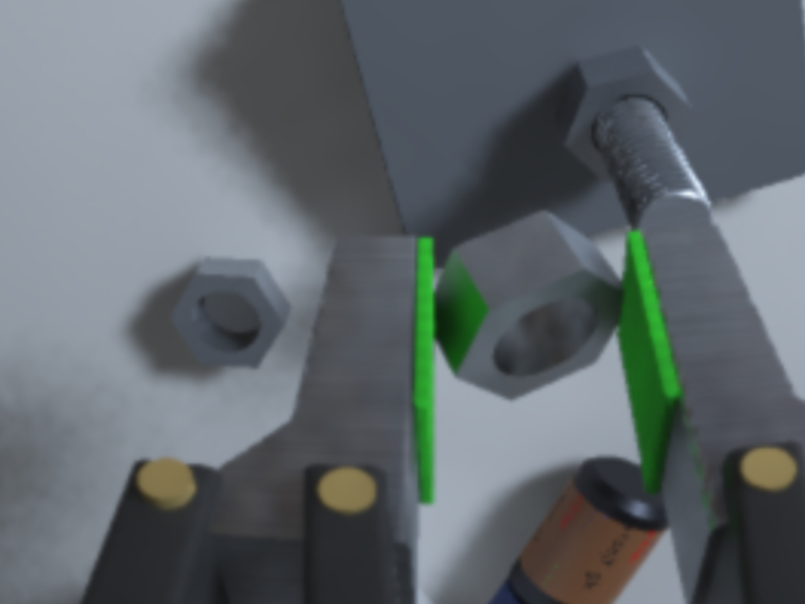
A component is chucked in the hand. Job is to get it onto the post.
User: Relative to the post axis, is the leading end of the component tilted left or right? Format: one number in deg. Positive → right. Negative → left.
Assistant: -13
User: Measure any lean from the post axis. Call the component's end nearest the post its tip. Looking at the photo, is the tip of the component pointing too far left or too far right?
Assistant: It's pointing too far left.
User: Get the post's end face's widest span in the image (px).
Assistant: 81 px
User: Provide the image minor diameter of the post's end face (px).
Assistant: 61 px
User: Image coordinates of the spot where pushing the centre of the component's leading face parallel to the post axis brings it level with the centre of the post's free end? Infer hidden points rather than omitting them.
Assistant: (489, 184)
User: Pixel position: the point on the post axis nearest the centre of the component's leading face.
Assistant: (716, 316)
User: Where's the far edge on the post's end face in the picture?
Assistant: (683, 255)
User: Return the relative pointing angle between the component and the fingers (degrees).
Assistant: 22°
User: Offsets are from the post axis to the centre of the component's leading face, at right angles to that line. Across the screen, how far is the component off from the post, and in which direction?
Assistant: 22.2 mm to the left
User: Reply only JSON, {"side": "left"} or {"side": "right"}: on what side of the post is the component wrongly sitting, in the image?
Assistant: {"side": "left"}
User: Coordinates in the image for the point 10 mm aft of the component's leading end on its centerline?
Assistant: (545, 337)
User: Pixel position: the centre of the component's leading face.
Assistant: (508, 277)
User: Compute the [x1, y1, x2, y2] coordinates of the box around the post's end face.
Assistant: [635, 193, 713, 258]
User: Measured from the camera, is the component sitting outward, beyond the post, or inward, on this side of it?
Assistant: Inward
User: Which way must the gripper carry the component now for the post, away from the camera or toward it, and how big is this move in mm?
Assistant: Away from the camera, 17.1 mm.
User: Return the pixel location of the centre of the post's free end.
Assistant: (675, 226)
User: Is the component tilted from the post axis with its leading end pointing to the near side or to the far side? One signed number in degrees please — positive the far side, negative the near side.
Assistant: -16
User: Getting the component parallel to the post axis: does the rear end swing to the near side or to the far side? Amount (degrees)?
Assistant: Near side, 16°
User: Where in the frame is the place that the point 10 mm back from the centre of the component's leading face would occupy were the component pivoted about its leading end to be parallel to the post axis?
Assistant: (519, 331)
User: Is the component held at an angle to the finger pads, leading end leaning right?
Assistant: No
